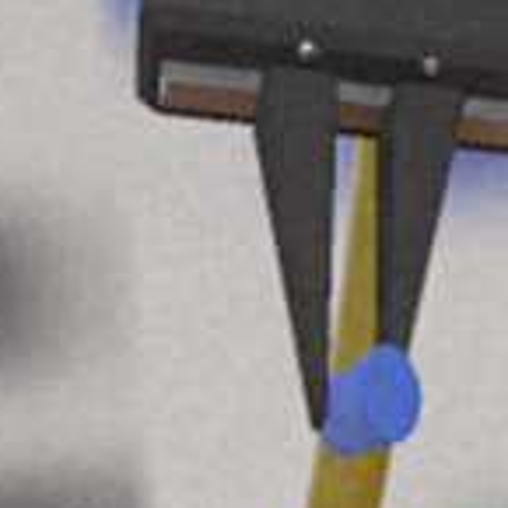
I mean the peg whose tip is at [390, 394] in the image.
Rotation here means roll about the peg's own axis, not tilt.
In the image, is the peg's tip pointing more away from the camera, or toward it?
Toward

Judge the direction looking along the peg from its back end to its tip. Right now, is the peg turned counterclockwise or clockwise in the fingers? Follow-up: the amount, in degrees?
Clockwise, 8.9°

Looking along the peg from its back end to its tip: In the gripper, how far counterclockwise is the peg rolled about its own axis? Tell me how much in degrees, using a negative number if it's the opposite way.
-8.9
